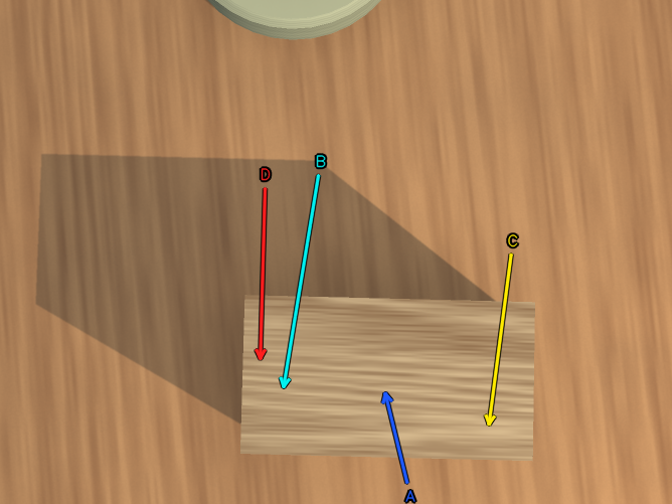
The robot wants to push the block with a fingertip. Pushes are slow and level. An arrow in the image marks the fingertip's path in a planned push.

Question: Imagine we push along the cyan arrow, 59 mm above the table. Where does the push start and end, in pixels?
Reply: From (318, 175) to (283, 386)

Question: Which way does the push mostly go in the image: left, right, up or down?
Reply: down

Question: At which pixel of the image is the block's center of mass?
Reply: (382, 372)

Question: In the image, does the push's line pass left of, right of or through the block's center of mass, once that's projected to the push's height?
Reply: Left of it

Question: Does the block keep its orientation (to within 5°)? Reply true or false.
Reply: false
